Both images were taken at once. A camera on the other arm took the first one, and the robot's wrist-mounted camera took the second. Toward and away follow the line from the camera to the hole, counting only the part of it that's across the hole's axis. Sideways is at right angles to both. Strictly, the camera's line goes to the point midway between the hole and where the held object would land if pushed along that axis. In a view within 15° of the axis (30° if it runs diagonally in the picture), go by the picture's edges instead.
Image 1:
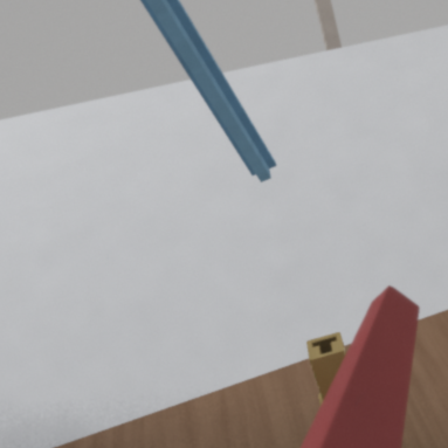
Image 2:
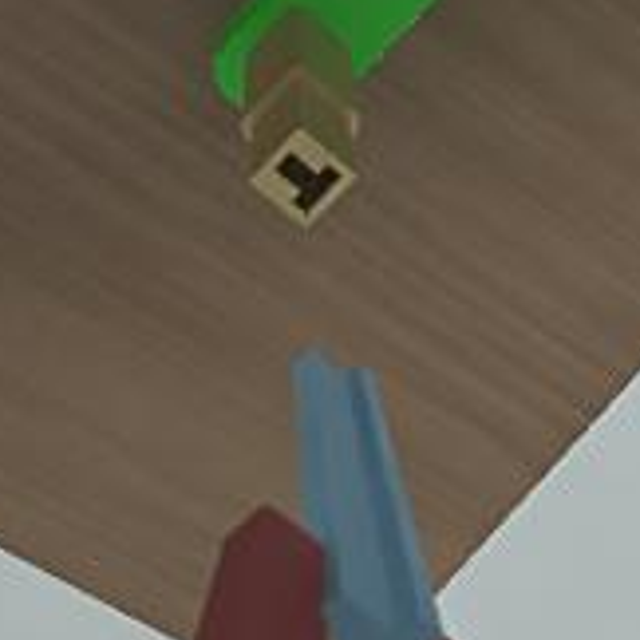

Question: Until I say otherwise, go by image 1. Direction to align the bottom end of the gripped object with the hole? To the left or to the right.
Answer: Right

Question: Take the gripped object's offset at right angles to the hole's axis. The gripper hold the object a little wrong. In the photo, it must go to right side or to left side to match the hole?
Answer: Right side

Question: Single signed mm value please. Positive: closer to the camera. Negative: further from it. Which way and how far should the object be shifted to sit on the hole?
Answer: 1

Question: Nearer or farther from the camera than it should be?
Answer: farther

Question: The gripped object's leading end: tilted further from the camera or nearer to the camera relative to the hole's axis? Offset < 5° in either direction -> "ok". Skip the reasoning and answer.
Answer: Further

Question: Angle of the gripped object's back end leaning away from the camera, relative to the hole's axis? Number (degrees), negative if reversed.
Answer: -9

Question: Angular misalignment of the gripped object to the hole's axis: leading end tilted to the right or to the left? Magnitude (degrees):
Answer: Right, 12°
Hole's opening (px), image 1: [325, 345]
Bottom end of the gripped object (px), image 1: [265, 173]
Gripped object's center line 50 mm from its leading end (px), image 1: [172, 23]
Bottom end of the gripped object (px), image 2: [326, 378]
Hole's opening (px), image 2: [303, 178]
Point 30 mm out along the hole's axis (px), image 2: [305, 256]
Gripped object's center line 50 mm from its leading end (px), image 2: [346, 507]
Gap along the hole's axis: 68 mm
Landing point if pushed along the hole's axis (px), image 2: [315, 175]
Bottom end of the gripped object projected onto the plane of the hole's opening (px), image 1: [319, 345]
